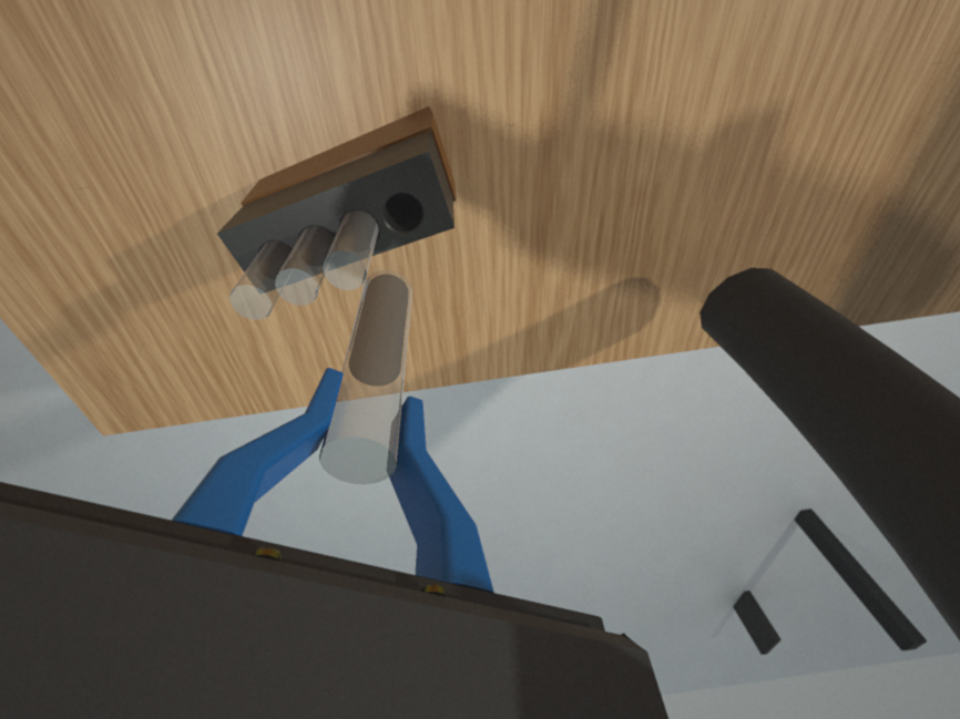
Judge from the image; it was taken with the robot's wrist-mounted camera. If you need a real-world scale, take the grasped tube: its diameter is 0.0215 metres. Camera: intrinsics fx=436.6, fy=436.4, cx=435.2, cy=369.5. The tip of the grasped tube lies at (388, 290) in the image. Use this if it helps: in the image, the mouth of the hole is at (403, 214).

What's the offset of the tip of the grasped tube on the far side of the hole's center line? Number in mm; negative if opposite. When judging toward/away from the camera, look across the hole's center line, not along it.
5
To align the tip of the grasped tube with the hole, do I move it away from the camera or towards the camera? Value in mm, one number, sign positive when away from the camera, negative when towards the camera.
-5
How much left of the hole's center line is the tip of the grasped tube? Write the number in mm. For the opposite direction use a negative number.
1
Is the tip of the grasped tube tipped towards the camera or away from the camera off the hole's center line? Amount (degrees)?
0°
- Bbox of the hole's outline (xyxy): [383, 194, 422, 232]
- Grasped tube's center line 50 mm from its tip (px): (375, 363)
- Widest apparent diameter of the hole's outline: 40 px
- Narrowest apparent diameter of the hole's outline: 37 px
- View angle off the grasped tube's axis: 31°
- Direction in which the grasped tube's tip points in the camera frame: [0.01, -0.65, 0.76]
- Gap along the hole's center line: 79 mm
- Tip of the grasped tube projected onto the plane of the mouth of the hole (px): (400, 221)
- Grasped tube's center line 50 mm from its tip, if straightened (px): (375, 362)
